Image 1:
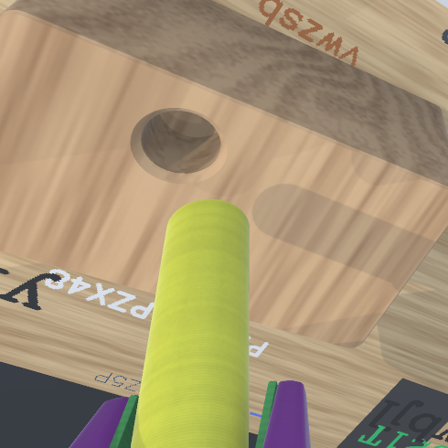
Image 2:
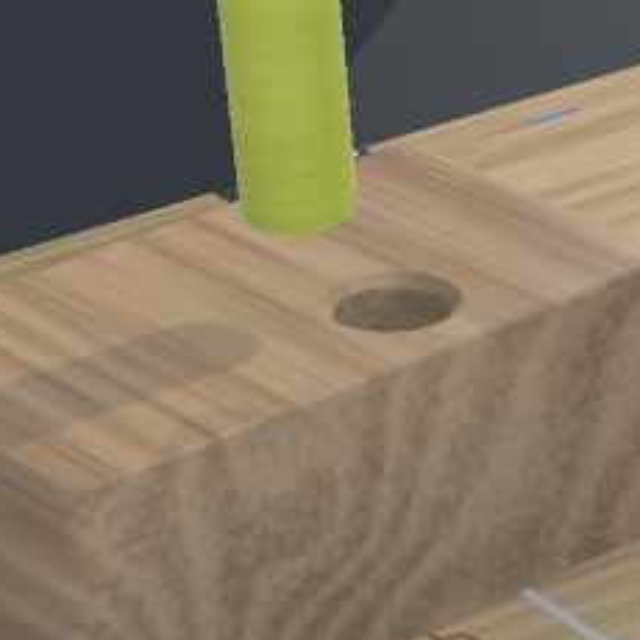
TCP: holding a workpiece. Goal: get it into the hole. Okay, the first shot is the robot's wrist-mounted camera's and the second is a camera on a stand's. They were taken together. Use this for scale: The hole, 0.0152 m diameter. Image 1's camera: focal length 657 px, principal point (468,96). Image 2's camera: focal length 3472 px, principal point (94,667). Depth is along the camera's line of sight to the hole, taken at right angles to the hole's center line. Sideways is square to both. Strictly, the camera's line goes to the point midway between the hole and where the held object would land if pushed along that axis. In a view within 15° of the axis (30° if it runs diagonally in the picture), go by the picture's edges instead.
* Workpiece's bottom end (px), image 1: (208,230)
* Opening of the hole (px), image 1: (179,147)
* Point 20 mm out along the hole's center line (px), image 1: (155,210)
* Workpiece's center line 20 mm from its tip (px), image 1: (202,309)
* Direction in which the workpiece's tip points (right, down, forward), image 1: [-0.27, -0.48, 0.83]
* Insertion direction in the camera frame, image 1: [-0.16, -0.48, 0.86]
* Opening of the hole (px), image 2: (391,301)
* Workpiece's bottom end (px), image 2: (298,206)
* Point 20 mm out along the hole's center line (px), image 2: (387,156)
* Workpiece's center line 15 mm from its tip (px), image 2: (288,99)
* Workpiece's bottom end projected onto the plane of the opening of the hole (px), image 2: (303,314)
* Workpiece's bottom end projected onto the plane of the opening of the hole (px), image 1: (221,183)
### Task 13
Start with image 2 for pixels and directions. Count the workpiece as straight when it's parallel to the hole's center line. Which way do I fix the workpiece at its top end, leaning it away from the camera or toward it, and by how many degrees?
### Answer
Away from the camera, 5.9°
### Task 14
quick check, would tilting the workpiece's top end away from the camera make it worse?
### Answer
no
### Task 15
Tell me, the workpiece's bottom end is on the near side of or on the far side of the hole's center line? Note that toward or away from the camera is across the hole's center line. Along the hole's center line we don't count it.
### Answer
Near side
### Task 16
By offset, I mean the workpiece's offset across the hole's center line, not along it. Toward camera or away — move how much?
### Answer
3 mm away from the camera.
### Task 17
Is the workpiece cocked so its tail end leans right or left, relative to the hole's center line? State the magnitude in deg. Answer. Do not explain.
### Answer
2.8° left
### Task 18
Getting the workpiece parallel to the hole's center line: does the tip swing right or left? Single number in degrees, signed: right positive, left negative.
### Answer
-2.8
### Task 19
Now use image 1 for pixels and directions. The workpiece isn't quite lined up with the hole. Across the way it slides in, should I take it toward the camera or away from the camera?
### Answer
toward
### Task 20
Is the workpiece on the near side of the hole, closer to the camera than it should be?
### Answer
No
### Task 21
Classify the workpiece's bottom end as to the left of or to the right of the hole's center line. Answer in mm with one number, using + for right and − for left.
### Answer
10
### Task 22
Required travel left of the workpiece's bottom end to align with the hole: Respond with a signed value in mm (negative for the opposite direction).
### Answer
10
